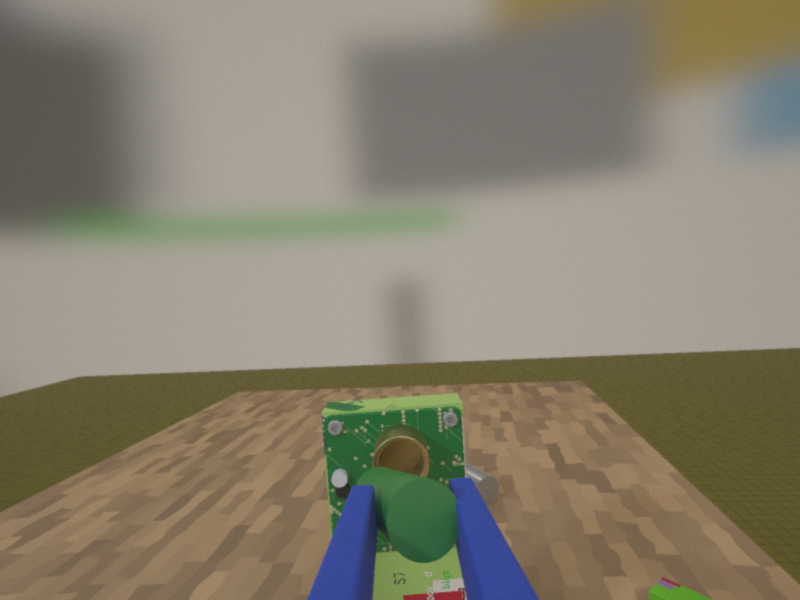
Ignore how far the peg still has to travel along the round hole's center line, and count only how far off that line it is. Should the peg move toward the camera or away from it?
toward

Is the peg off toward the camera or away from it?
away

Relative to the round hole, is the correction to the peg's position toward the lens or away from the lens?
Toward the lens

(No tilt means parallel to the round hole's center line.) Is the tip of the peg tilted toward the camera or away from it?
away

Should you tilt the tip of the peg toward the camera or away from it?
toward

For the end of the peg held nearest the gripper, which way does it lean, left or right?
right

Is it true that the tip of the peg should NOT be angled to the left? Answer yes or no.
yes

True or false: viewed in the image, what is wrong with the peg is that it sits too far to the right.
False

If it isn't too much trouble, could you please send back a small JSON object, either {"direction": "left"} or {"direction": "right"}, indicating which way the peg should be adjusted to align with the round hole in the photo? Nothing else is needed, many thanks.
{"direction": "right"}

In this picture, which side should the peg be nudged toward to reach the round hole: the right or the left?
It should be nudged toward the right.
